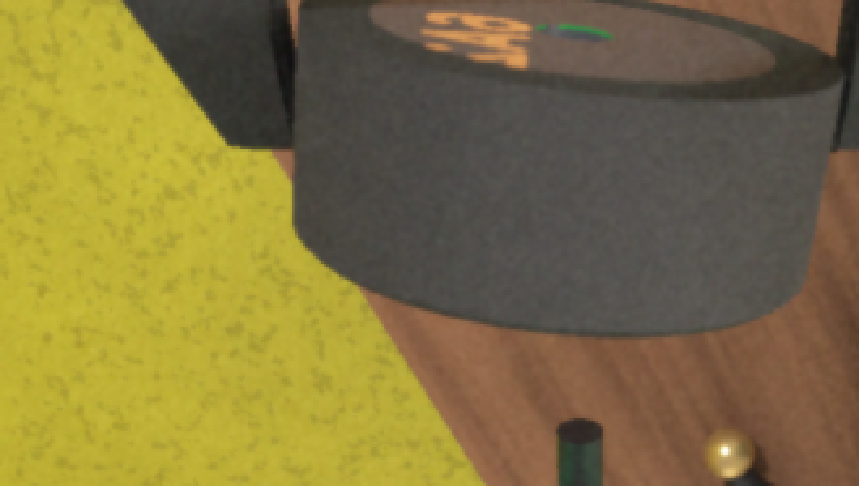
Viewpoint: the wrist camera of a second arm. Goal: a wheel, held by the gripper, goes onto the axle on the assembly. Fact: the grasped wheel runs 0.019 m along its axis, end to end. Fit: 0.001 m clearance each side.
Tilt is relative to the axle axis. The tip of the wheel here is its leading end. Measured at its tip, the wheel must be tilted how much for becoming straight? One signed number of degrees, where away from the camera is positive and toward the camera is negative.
+8°

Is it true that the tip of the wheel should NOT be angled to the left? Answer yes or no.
yes

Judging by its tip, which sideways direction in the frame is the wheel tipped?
Left

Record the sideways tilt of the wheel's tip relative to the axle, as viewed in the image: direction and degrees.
Left, 7°

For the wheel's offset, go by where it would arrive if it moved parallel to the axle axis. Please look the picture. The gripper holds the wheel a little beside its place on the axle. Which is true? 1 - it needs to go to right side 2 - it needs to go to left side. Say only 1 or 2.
1
